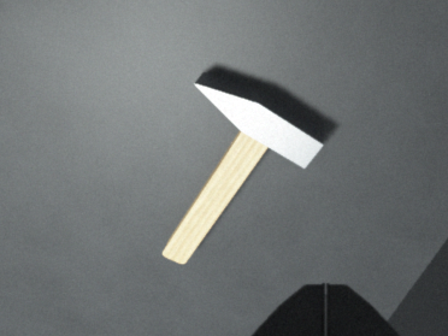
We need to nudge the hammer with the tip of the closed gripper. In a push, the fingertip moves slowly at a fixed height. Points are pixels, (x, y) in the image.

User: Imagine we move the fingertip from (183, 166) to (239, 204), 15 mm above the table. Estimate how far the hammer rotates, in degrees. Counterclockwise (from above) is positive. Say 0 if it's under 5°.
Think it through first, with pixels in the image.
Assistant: In the image, it goes mostly right.
The center of mass is at (264, 130).
The push's line passes below the center of mass.
Pushing right, below the center of mass, turns it counterclockwise.
Answer: 27
